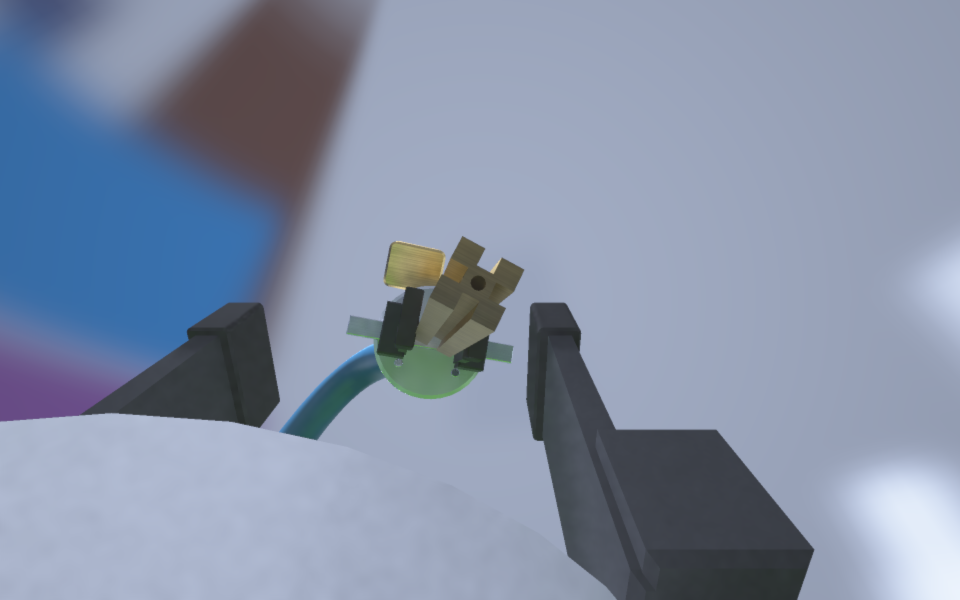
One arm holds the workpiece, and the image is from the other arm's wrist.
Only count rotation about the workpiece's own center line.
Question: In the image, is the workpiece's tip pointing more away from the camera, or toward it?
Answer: Toward
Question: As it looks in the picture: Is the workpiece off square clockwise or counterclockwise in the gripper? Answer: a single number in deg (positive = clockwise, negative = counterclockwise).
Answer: 17
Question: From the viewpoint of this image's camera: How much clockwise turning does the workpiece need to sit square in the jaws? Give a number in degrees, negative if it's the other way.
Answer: -17
